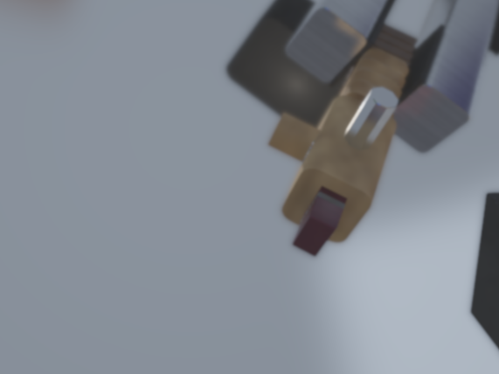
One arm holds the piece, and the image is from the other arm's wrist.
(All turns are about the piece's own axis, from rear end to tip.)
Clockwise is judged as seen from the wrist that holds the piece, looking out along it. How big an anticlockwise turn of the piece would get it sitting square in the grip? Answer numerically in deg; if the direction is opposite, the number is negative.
12

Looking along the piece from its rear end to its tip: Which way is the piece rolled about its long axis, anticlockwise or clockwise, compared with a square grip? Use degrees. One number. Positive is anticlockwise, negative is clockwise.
-12

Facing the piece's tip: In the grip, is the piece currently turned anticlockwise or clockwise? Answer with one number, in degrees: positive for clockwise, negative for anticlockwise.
-12
